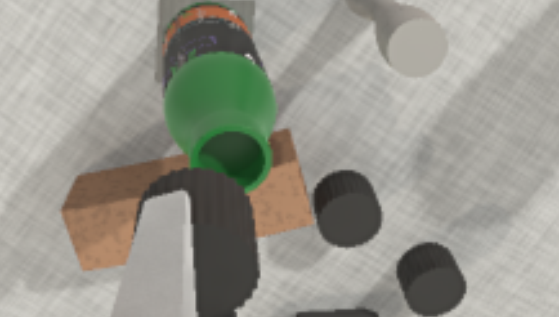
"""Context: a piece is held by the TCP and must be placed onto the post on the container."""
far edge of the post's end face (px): [235, 195]
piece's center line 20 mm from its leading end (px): [194, 263]
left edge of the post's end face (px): [191, 167]
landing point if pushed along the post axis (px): [191, 172]
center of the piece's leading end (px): [195, 215]
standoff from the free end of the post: 25.0 mm
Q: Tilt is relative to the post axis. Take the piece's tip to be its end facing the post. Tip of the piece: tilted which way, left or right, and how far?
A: 3° to the right
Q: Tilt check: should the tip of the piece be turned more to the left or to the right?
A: left
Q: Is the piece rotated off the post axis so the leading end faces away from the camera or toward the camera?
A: toward
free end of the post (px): [231, 161]
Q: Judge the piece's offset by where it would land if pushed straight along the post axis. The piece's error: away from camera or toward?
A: Away from the camera.
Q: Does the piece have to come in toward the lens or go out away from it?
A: in
